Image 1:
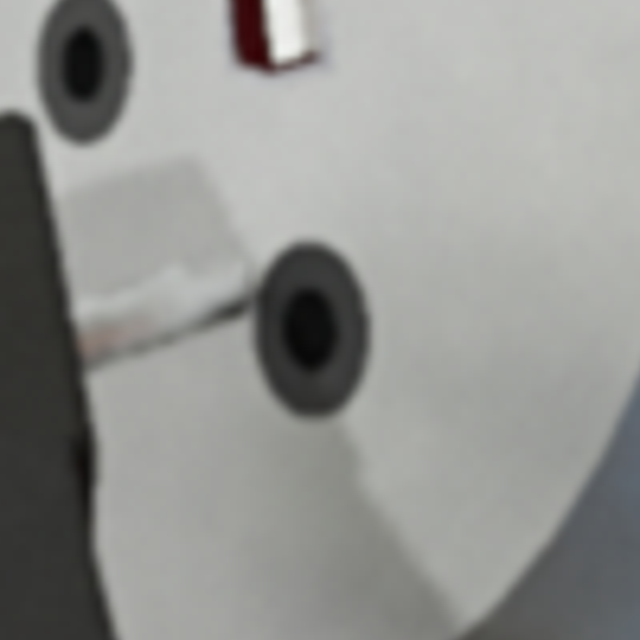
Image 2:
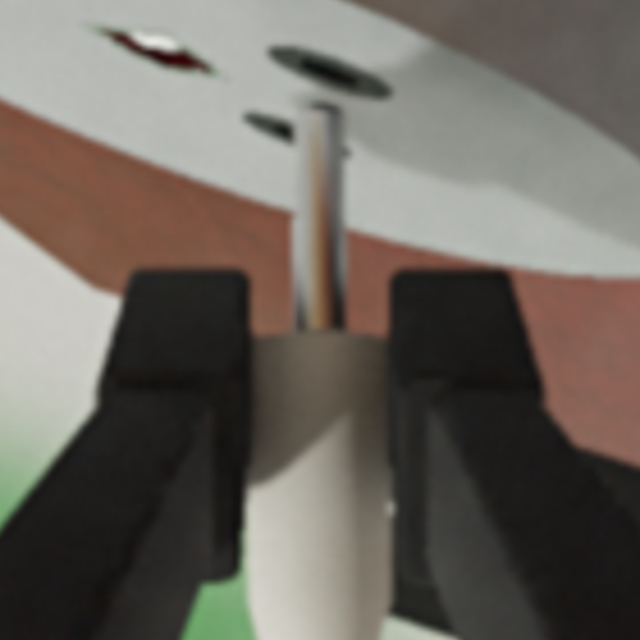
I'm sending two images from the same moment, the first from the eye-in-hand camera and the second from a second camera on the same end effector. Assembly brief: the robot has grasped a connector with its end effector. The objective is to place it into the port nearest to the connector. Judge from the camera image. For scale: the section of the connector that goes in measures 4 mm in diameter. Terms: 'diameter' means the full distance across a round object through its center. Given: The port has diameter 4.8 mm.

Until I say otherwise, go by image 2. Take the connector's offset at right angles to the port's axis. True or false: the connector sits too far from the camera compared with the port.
True
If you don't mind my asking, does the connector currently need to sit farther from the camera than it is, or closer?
closer
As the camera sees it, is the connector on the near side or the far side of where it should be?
the far side
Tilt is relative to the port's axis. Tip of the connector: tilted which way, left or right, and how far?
19° to the left
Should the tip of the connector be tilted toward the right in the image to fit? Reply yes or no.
yes
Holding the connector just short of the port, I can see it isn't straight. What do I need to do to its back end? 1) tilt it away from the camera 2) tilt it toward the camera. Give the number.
1
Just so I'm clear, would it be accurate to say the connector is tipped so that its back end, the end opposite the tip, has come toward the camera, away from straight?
Yes
